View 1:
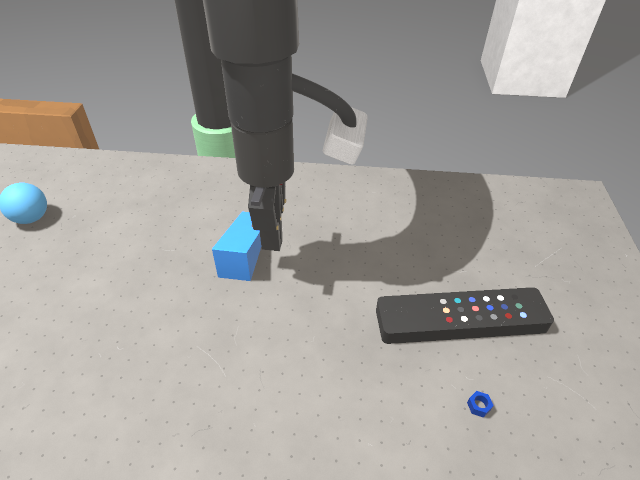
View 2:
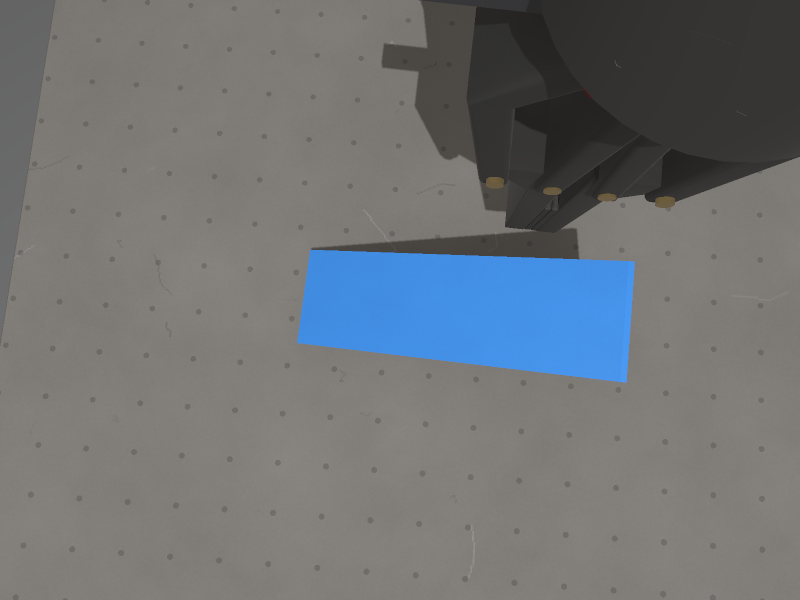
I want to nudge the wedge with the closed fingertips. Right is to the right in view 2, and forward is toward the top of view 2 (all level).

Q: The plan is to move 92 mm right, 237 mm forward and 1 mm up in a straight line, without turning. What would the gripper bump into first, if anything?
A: Nothing
